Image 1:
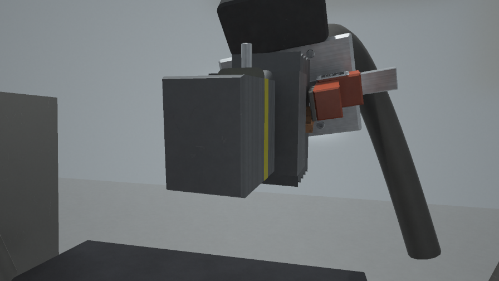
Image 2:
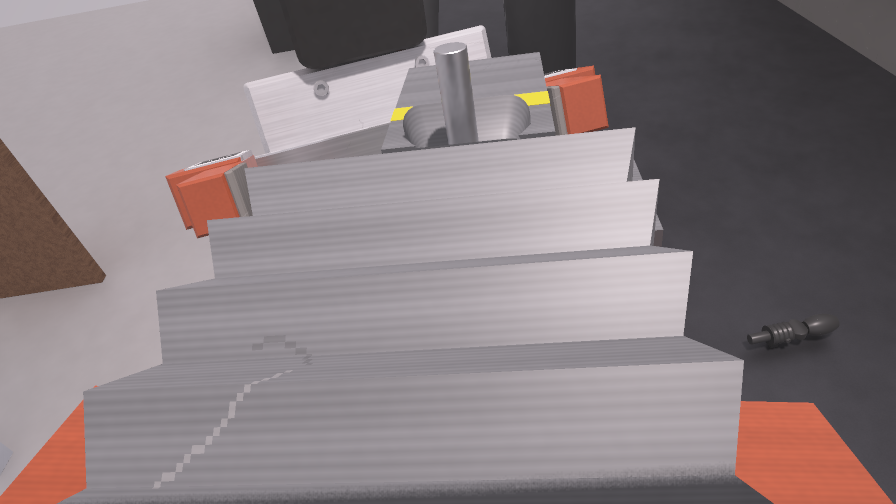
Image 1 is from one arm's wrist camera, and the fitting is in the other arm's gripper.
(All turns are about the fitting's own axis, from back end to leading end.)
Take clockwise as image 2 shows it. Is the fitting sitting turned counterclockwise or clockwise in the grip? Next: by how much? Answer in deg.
Counterclockwise, 9 degrees
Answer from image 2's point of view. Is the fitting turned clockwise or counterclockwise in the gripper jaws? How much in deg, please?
Counterclockwise, 9 degrees
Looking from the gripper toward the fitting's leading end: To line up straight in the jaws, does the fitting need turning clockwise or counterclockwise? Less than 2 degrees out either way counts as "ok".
Clockwise
